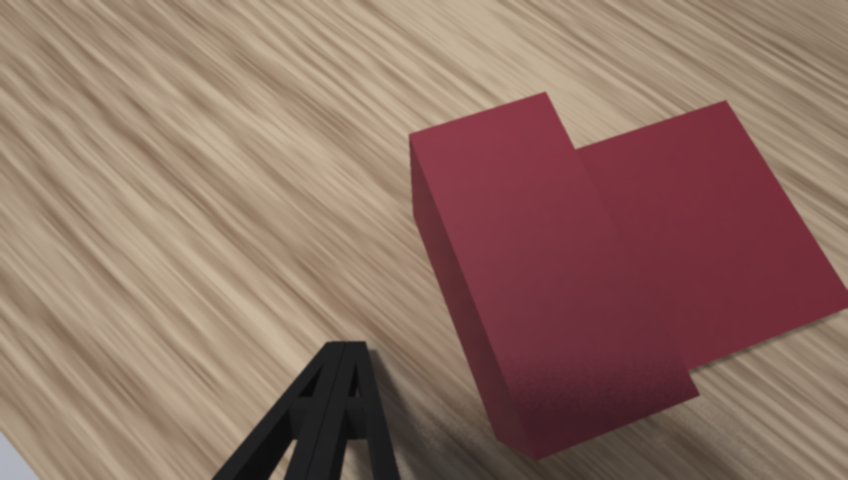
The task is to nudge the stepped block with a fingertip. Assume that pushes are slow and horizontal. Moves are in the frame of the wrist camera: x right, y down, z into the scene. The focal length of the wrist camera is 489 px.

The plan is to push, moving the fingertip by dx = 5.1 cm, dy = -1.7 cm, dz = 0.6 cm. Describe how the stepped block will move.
It slides along with almost no turn.

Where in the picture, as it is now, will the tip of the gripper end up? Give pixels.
(562, 276)

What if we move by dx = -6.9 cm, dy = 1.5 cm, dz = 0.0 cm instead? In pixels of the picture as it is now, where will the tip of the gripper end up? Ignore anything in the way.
(47, 415)

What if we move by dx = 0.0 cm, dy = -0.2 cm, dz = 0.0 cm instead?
(346, 343)
